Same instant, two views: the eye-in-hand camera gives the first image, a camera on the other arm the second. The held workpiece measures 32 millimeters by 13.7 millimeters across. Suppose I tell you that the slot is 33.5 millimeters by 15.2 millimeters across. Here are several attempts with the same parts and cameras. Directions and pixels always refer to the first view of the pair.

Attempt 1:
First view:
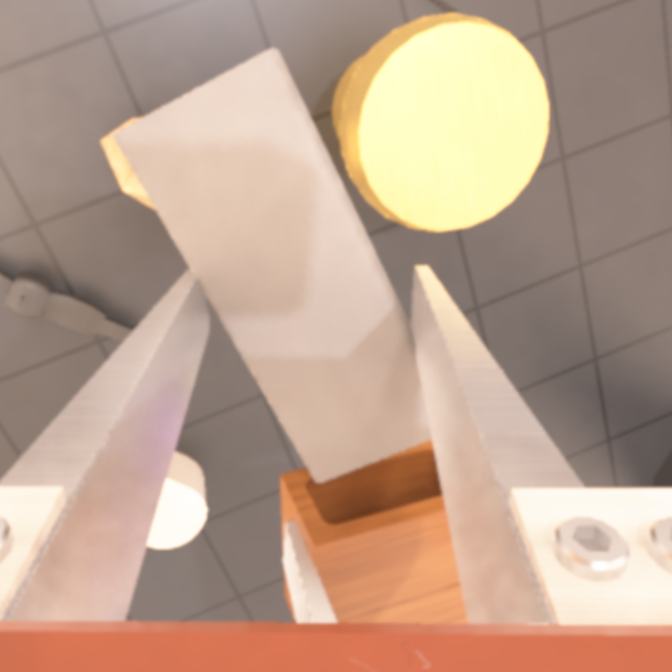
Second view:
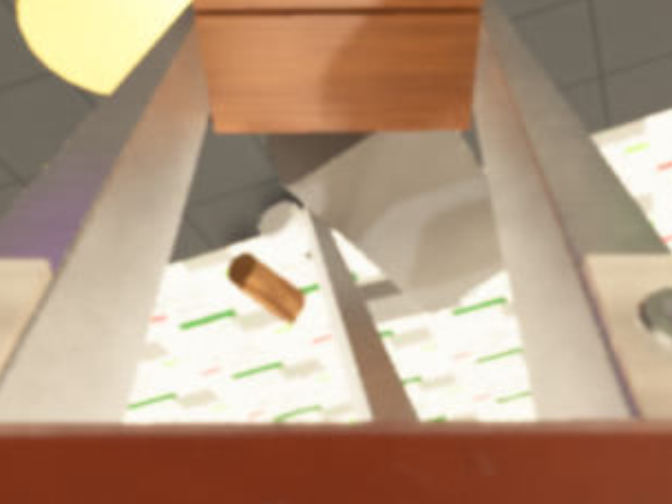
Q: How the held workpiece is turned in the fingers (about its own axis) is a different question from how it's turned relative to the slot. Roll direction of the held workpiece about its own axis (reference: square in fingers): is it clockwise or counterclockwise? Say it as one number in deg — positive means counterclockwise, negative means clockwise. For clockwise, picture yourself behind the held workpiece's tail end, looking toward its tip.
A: -1.4
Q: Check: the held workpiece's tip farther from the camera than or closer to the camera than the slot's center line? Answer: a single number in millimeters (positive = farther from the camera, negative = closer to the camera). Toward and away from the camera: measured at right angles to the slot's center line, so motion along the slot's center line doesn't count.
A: 2

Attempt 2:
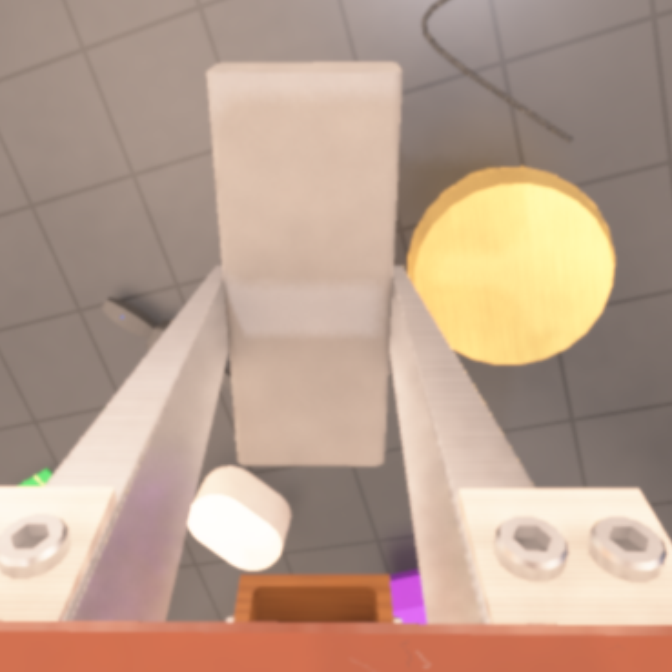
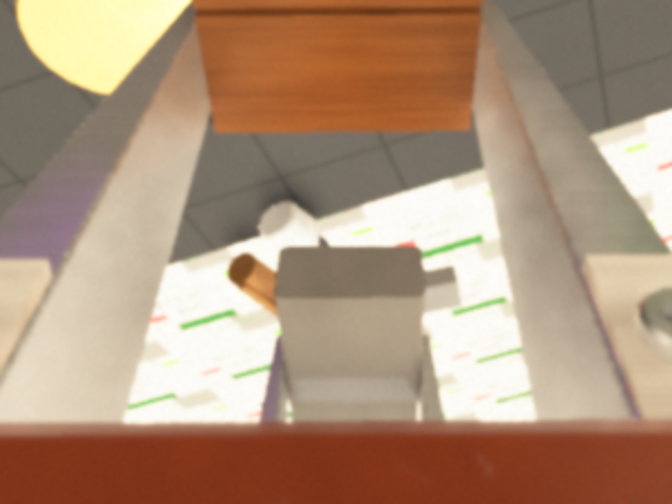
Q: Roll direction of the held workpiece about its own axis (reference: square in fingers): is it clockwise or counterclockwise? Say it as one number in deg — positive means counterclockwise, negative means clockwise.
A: 0.0
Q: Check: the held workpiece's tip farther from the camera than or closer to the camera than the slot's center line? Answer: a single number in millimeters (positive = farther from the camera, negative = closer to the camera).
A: 0

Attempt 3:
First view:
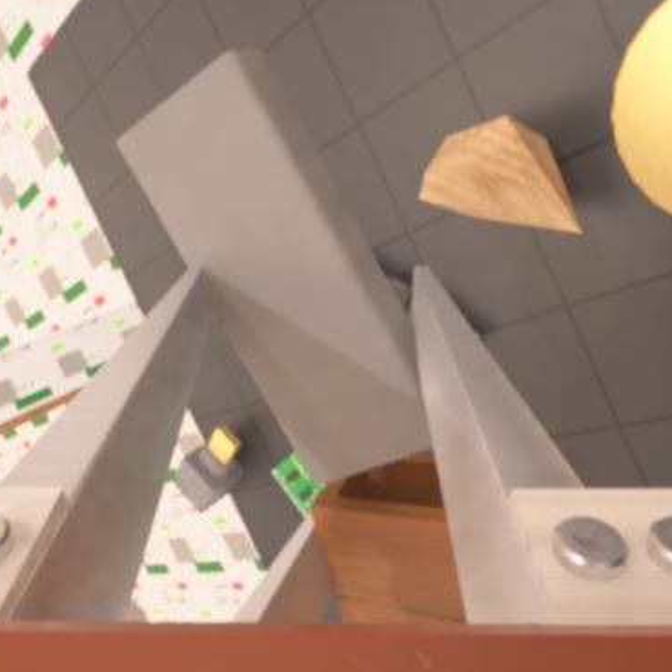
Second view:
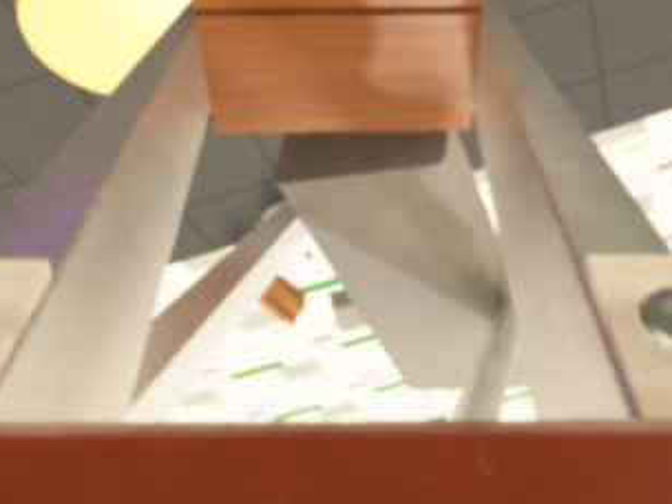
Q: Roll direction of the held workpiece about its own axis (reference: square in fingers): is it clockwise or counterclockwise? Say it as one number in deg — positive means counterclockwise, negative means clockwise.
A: -24.3
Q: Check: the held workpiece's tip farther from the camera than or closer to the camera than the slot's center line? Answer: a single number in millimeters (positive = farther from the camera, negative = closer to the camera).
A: -2

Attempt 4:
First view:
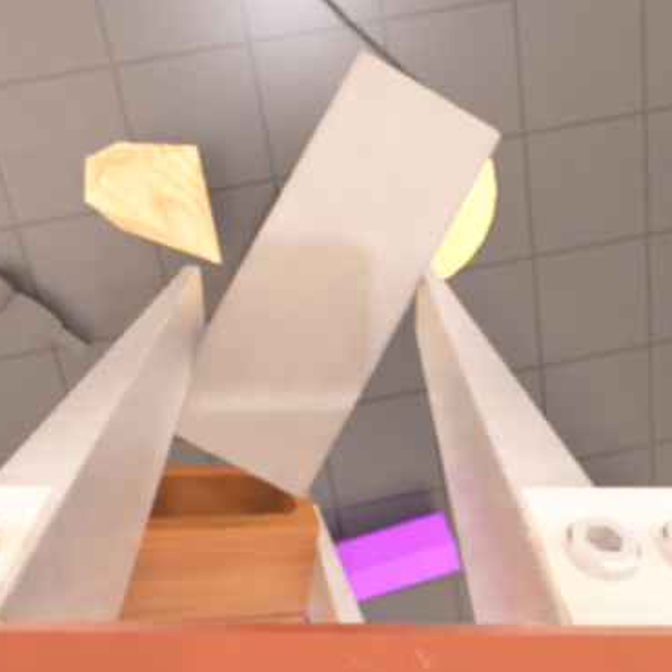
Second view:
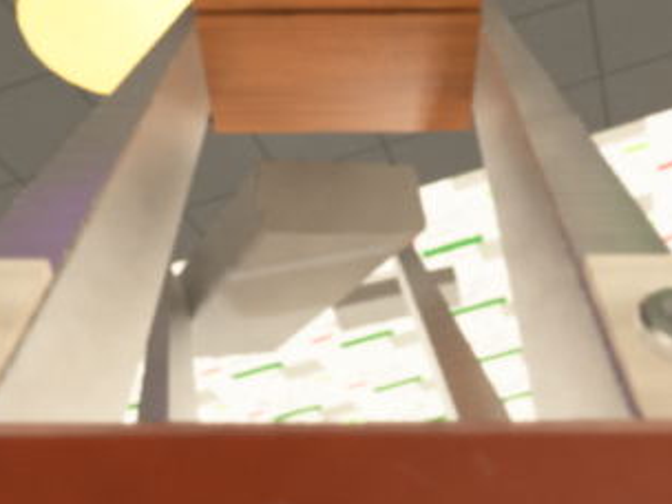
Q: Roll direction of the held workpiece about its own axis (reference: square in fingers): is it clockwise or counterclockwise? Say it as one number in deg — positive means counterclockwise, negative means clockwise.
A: 7.5
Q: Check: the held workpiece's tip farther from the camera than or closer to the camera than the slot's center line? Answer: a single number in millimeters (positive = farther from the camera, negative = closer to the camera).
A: -10
